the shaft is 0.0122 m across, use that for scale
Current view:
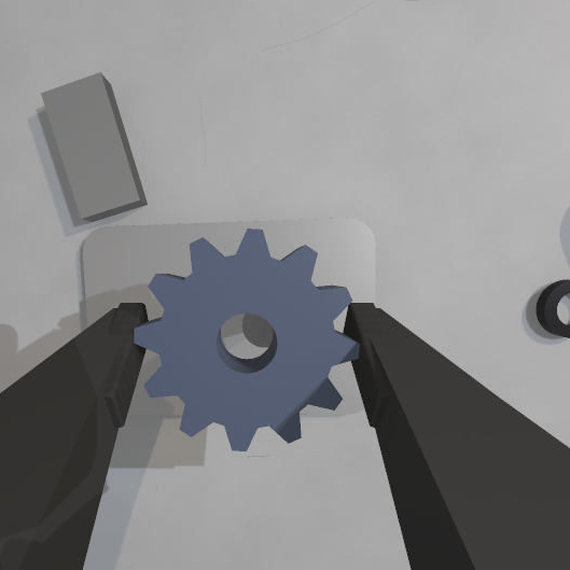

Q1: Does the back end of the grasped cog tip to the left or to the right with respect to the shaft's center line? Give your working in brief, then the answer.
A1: Leading end at [246, 333]
10 mm back along its center line: [246, 340]
If it were straight, that would be at [244, 339]
The difference has a component of 2.6 px to the right
At about 4.45 px/mm, that's 2.6 / 4.45 = 0.6 mm
Its back end leans asin(0.6 / 10) = 3° that way, so its leading end points to the left
=> Right
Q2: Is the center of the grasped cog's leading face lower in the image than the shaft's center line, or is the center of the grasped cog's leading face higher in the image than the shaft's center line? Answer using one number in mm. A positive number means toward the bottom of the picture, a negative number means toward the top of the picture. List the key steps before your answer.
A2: Leading end at [246, 333], shaft at [264, 325]
Gap along the axis ≈ 9.5 mm
Pushed straight on, it lands at [248, 328]
Its miss has a component of 2.9 px toward the bottom of the picture
Scale that way ≈ 3.64 px/mm
Offset = 2.9 / 3.64 = 0.8 mm
=> 0.8
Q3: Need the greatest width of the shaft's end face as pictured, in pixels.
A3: 45 px
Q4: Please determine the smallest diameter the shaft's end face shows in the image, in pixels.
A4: 44 px
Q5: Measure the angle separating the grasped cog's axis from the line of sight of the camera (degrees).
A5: 9 degrees
